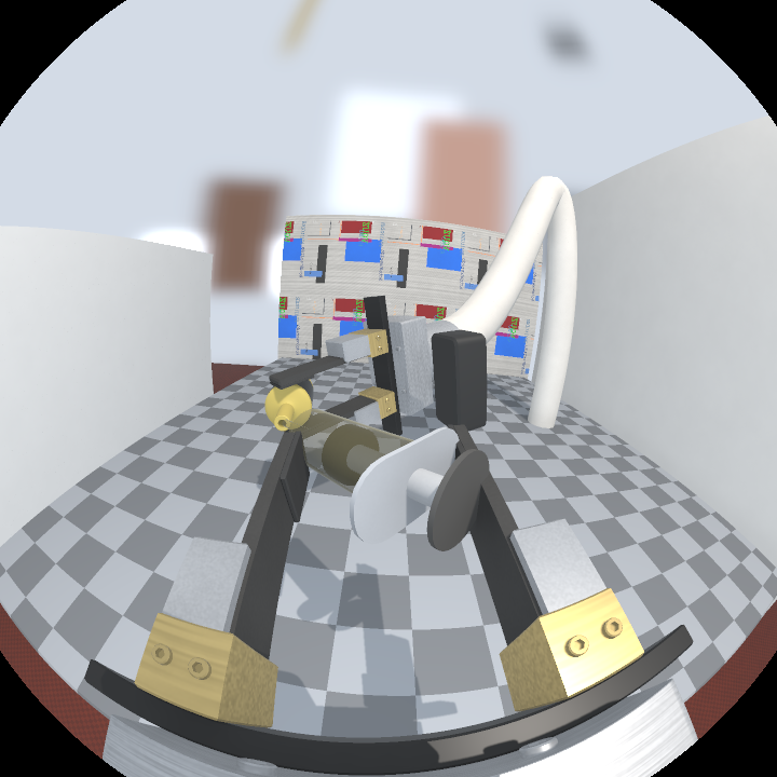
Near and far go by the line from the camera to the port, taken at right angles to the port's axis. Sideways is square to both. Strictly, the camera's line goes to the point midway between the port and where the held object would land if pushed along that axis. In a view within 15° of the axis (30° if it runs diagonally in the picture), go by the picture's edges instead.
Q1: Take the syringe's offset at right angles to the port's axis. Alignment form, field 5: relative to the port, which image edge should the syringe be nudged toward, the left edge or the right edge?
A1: Left edge

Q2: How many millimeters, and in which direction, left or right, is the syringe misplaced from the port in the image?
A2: 1.6 mm, right

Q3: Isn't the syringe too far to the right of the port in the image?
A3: Yes

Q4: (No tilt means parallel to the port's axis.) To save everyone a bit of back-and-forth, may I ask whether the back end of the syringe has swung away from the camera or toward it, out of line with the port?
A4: Toward

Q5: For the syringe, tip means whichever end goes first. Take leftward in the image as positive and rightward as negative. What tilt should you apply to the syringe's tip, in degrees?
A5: -28.9°

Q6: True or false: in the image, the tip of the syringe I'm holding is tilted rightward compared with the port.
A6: False

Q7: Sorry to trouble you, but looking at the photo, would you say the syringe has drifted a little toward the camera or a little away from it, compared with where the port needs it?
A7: toward

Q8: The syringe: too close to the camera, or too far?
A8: Too close
